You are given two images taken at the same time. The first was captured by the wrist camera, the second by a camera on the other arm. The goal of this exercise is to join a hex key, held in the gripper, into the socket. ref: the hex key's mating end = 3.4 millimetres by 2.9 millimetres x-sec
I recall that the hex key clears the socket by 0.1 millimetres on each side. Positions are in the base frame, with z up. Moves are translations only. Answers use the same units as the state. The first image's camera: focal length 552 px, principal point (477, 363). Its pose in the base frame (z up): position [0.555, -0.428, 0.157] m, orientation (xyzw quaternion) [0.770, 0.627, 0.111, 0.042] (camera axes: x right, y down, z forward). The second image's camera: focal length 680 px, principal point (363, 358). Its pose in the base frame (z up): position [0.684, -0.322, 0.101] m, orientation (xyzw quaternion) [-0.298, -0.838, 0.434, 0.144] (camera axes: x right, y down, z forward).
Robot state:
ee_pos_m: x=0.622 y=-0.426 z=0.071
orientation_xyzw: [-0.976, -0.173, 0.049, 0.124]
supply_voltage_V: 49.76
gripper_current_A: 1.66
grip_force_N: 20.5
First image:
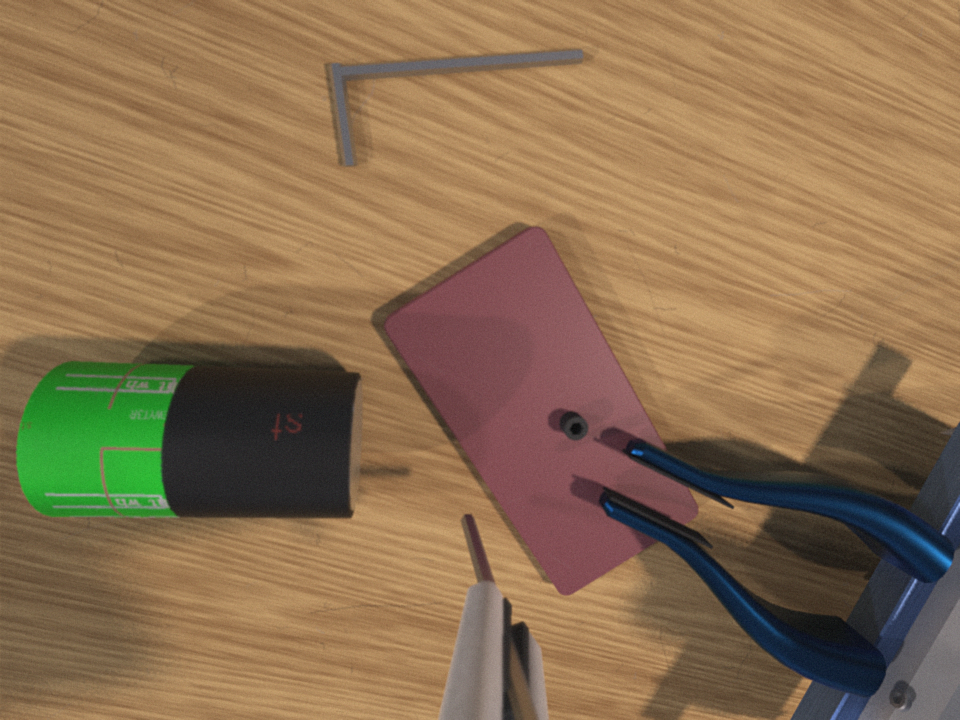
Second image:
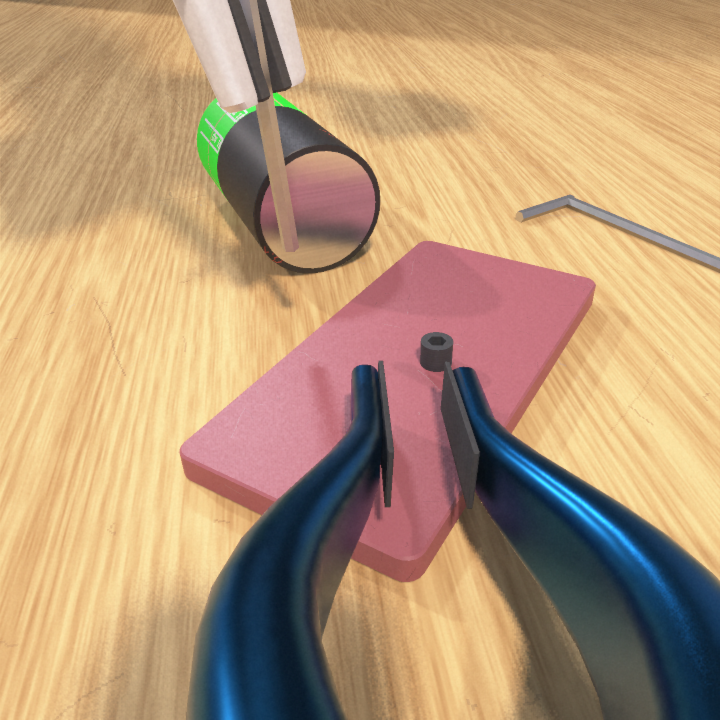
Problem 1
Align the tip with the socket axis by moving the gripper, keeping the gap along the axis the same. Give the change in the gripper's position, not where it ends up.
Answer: x=-0.011 y=0.031 z=0.000
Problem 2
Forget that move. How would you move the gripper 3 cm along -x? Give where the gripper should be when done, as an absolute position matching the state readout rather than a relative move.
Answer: x=0.592 y=-0.426 z=0.071
